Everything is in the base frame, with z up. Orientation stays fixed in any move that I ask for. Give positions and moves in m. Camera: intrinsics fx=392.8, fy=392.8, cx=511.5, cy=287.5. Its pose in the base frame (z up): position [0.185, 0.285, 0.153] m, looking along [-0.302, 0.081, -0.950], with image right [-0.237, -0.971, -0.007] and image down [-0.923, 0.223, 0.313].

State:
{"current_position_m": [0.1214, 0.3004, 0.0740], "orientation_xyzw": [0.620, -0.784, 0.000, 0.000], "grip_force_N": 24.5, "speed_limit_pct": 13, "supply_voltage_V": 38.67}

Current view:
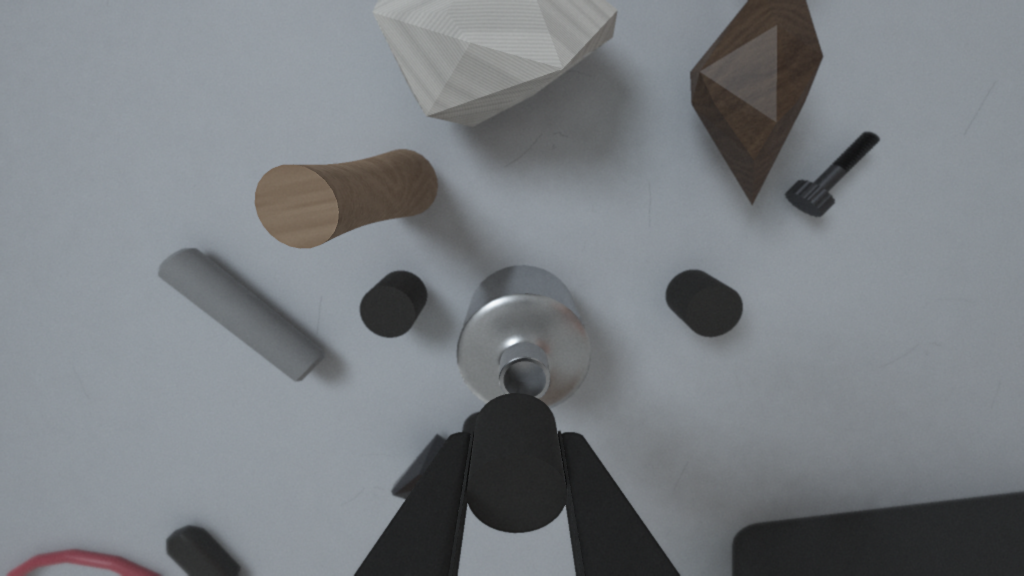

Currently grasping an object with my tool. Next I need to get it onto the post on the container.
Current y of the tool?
0.3004
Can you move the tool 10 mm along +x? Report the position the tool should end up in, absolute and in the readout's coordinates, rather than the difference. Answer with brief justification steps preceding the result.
Now at [0.1214, 0.3004, 0.0740]
Move by [0.0100, 0.0000, 0.0000]
x: 0.1214 + 0.0100 = 0.1314
y: 0.3004 + 0.0000 = 0.3004
z: 0.0740 + 0.0000 = 0.0740
Answer: [0.1314, 0.3004, 0.0740]
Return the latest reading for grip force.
24.5 N
